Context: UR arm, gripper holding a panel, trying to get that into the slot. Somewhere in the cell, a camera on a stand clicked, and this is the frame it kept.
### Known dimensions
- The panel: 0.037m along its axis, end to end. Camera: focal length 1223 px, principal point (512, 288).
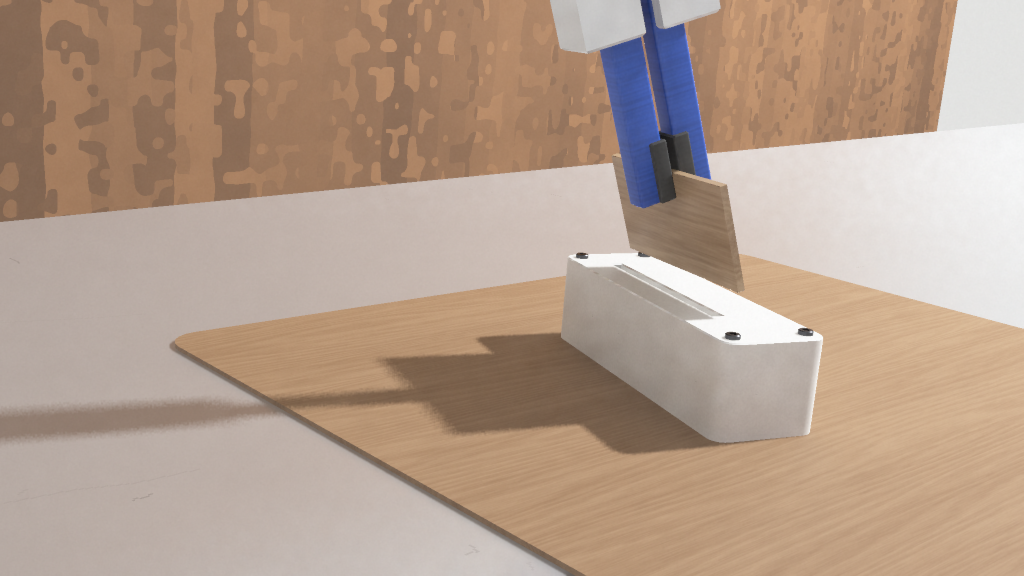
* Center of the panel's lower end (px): (683, 268)
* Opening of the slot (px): (663, 287)
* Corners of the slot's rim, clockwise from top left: (612, 263), (621, 263), (723, 315), (712, 316)
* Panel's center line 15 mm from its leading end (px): (676, 228)
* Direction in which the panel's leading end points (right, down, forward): [0.22, 0.91, 0.35]
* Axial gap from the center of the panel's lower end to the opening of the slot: 8 mm
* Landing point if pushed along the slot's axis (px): (681, 290)
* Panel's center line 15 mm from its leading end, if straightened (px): (688, 225)
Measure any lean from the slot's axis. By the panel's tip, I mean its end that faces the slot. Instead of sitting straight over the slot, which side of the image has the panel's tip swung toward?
Right
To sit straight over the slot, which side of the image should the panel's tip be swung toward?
Left
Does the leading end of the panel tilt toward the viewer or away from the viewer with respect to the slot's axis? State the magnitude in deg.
9° away
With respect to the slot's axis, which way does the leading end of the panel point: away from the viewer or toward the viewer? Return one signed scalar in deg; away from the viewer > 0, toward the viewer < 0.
9
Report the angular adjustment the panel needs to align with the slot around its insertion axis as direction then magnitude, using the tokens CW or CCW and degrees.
CW 2
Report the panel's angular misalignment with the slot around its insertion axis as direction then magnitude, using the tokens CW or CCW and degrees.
CCW 2
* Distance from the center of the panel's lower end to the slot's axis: 6 mm
